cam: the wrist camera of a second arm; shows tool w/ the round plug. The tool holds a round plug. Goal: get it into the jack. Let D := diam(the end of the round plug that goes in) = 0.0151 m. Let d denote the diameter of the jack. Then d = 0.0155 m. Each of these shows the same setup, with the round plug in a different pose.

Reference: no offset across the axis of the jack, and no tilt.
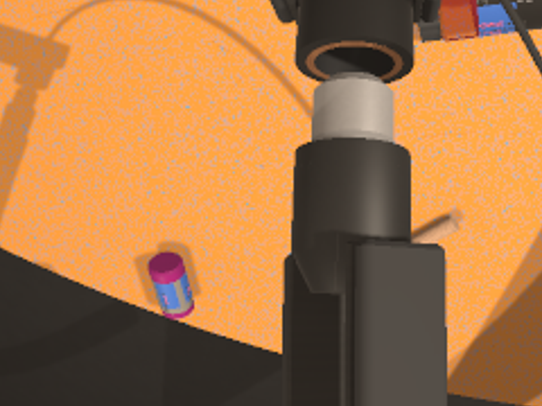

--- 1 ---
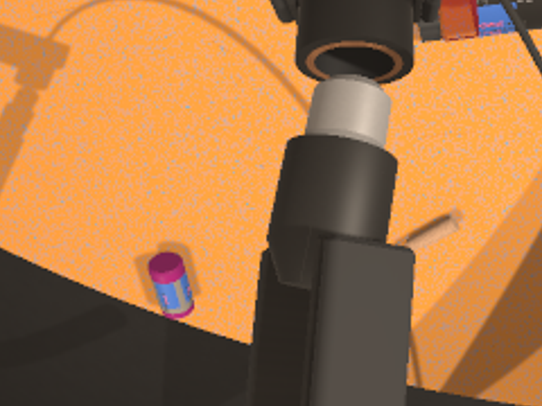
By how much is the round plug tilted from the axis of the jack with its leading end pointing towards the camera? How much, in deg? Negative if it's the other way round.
-2
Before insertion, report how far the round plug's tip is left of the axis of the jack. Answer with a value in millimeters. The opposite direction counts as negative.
-0.1
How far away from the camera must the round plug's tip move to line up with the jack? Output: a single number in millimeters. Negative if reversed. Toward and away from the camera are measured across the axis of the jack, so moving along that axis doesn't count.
-1.9
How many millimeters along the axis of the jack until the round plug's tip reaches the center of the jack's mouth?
3.9 mm

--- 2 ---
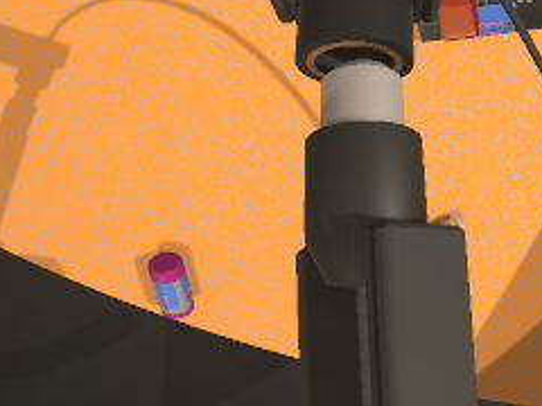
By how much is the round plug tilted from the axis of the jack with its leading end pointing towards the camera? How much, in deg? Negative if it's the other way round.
-4
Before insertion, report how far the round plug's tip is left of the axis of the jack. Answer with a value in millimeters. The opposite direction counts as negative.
-1.4
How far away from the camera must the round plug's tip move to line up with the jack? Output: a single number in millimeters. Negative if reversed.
1.3
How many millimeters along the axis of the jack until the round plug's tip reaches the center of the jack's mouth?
2.6 mm

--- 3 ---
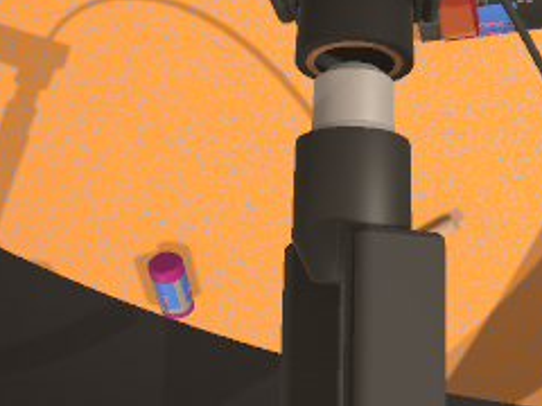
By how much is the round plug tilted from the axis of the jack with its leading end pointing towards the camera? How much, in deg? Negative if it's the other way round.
0
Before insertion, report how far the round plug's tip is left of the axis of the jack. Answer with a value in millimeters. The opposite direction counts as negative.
0.0
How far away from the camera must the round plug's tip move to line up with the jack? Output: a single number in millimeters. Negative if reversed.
0.0
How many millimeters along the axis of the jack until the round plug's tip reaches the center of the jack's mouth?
2.2 mm

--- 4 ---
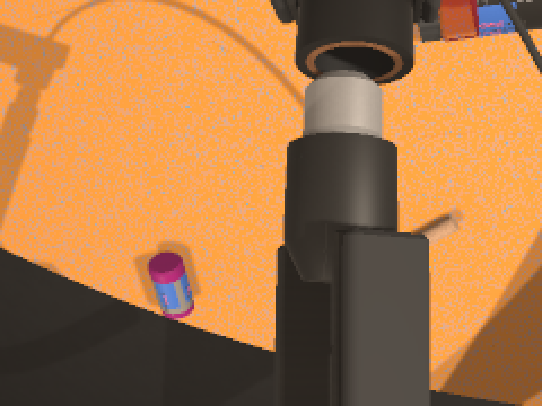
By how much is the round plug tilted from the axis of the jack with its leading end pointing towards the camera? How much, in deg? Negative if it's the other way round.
0
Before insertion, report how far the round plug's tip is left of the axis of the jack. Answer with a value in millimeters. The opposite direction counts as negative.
1.9
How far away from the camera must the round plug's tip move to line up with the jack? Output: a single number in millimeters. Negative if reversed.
-4.3
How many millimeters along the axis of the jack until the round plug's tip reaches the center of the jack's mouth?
1.8 mm

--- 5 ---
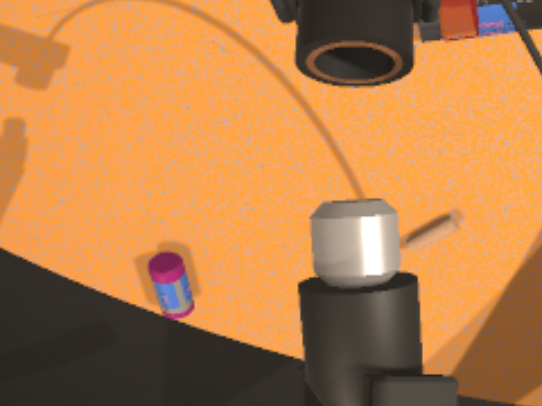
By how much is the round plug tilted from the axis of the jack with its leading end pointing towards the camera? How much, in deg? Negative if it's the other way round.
14
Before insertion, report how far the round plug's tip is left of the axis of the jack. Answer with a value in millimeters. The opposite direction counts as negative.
-0.2
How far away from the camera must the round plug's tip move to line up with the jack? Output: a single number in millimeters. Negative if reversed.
2.3
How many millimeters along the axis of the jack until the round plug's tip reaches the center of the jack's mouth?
26.9 mm

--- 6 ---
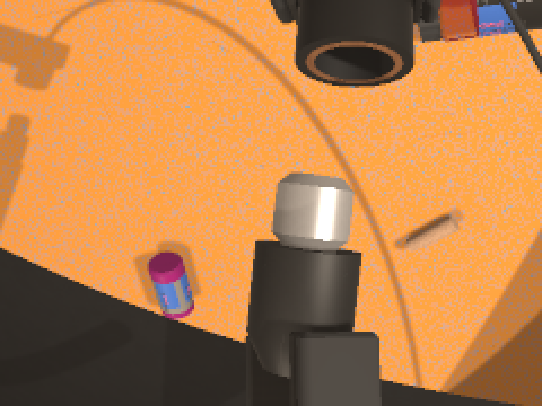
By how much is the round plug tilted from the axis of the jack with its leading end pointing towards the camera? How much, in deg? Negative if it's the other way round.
10
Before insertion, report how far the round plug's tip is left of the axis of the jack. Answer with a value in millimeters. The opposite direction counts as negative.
6.5
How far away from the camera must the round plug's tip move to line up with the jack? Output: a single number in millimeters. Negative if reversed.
-9.5
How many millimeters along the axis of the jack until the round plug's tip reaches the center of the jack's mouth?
19.9 mm

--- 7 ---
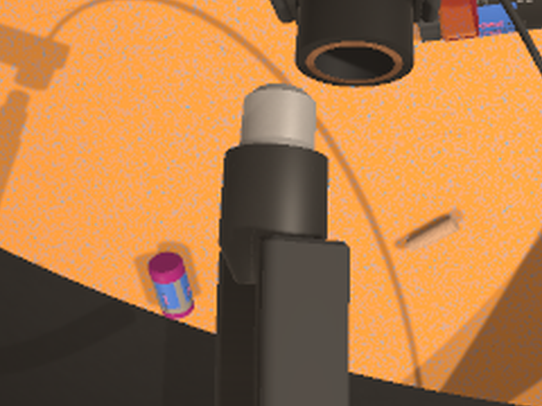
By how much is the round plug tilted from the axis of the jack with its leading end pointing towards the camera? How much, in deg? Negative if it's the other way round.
0
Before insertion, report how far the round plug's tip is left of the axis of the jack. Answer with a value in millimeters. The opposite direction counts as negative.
14.3
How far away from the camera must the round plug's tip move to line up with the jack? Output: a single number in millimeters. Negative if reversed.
-10.6
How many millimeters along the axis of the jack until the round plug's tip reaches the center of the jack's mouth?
2.5 mm
